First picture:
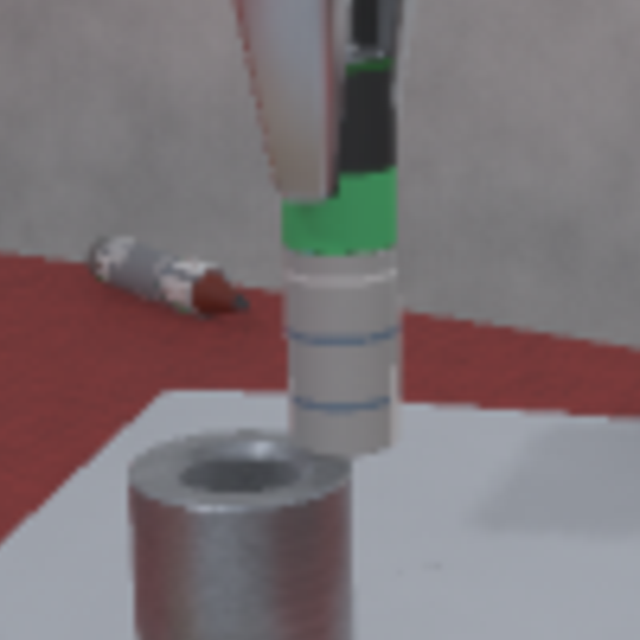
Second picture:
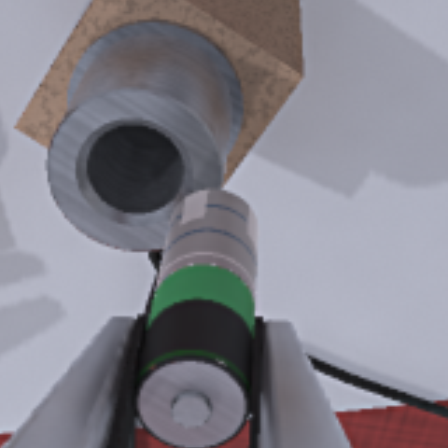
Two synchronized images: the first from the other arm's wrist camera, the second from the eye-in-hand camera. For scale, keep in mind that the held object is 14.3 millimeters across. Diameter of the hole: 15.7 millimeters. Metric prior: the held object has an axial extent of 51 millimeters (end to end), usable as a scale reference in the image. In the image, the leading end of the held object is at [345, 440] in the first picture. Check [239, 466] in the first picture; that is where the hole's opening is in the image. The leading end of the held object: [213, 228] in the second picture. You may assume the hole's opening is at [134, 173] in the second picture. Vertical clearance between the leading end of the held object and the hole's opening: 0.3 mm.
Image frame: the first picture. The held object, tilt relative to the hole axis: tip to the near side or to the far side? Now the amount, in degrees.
0.8 deg to the near side
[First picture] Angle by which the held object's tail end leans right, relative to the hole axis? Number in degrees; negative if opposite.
-0.9
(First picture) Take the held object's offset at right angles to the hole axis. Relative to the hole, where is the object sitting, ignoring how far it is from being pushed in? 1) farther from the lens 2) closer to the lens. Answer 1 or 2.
1
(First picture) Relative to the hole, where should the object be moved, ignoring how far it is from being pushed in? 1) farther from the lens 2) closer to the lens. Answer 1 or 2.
2
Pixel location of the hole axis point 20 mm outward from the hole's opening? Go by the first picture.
[235, 311]
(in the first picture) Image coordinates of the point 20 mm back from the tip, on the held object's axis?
[341, 290]
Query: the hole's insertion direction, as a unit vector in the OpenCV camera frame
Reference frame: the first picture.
[0.01, 0.93, 0.37]
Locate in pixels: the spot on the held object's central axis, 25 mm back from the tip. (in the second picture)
[204, 305]
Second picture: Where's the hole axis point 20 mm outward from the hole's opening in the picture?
[116, 230]
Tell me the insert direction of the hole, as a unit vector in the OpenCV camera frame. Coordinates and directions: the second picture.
[0.10, -0.29, 0.95]
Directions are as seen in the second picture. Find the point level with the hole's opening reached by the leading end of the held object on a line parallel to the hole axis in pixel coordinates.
[213, 228]
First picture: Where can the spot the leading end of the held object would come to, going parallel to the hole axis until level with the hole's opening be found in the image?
[345, 443]
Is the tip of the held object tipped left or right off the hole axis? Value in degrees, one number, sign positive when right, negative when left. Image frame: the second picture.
-0.2
